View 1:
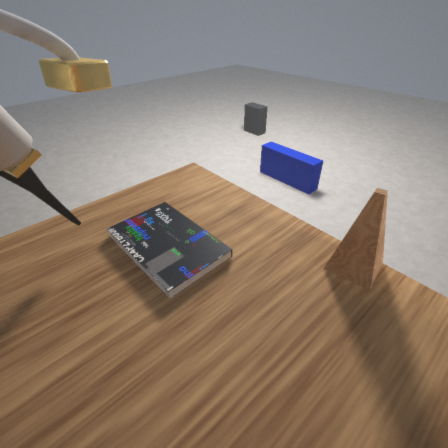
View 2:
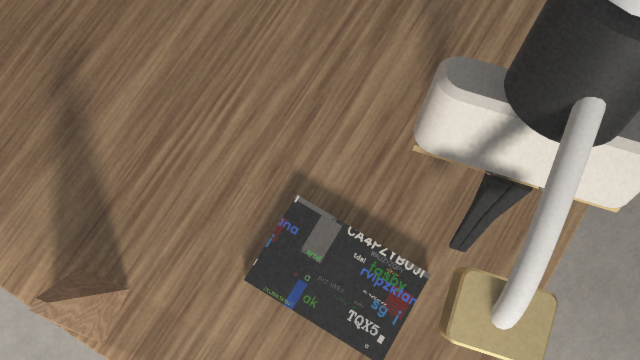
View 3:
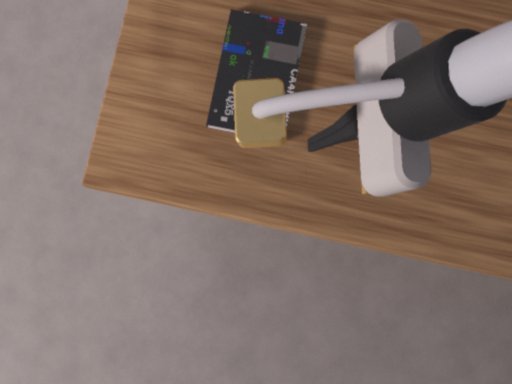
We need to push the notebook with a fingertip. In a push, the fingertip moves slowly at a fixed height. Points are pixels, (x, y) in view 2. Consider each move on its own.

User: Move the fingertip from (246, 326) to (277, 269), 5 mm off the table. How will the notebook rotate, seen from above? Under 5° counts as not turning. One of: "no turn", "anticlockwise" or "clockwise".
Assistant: clockwise

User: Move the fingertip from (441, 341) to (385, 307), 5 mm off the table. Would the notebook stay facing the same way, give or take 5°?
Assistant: Yes.

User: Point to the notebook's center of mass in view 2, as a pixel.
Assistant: (337, 277)

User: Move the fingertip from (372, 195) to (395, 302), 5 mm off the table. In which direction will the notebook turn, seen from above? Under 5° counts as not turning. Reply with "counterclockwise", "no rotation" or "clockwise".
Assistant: clockwise

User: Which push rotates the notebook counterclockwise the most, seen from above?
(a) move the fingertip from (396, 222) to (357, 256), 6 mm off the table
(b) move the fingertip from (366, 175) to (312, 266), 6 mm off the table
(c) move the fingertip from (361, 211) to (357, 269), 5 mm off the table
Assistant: (b)

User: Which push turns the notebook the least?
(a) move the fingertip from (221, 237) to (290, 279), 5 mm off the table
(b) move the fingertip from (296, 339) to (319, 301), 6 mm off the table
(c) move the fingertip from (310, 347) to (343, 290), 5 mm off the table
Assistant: (b)

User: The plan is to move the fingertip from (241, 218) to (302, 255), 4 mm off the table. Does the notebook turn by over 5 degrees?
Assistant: No.

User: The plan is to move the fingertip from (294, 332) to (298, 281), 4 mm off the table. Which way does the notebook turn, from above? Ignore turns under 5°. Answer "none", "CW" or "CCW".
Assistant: CW

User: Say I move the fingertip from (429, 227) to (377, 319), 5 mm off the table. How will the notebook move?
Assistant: It slides, and turns clockwise by about 30° (seen from above).
